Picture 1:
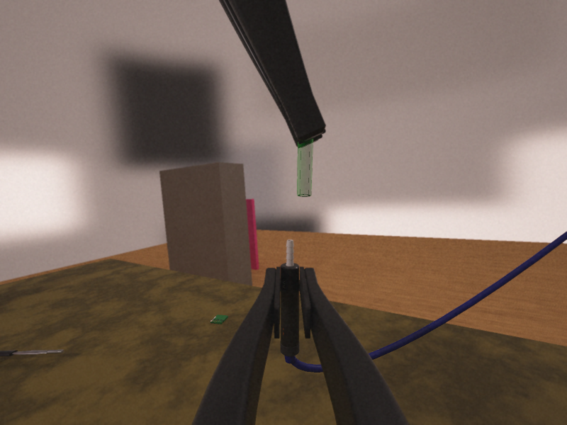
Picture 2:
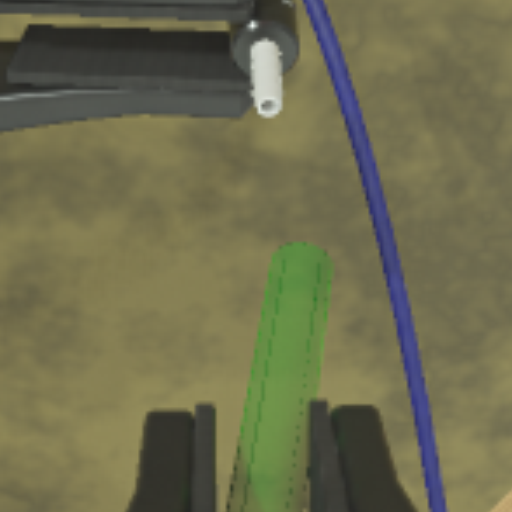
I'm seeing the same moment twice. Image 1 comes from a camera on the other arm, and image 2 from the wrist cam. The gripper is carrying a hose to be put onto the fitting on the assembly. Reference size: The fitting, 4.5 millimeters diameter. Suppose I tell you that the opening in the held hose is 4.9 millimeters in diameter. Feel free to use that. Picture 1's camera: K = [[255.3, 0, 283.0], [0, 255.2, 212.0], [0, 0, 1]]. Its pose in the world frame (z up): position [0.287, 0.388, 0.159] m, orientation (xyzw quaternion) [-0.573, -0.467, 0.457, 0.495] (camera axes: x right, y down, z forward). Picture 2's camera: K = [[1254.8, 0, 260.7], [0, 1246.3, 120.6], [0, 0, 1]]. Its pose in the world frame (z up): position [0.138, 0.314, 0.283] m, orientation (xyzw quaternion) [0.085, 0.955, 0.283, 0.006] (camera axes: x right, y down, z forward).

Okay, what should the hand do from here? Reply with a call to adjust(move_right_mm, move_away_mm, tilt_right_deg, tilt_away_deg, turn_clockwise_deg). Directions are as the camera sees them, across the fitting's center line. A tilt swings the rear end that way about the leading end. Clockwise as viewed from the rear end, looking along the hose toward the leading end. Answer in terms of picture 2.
adjust(-2.8, -8.2, 9, 0, 0)
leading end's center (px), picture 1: (304, 195)
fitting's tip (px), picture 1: (290, 240)
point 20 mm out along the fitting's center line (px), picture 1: (290, 205)
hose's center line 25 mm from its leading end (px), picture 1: (305, 150)
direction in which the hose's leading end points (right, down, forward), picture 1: [0.00, 0.97, 0.26]
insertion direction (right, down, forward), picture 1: [0.00, 1.00, 0.10]
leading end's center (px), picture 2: (302, 264)
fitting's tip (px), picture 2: (268, 106)
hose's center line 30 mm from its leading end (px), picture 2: (275, 442)
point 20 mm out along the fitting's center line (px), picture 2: (275, 193)
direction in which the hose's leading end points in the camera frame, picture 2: [0.13, -0.59, 0.80]
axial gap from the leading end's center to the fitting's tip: 25.2 mm
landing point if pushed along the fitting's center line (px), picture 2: (291, 149)
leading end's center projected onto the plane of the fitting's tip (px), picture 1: (303, 239)
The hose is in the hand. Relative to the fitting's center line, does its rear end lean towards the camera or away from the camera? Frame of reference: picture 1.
towards
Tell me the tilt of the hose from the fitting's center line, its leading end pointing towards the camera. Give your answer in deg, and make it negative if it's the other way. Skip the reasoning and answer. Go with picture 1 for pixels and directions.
-9.4
